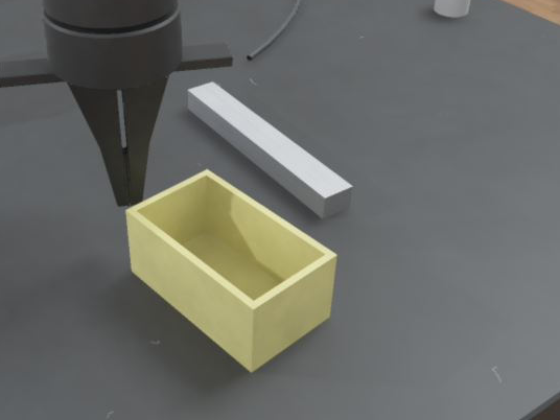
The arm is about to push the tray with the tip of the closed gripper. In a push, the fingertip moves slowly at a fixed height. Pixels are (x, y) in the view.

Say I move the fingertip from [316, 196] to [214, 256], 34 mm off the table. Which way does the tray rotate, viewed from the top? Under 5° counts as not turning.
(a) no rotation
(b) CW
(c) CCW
a
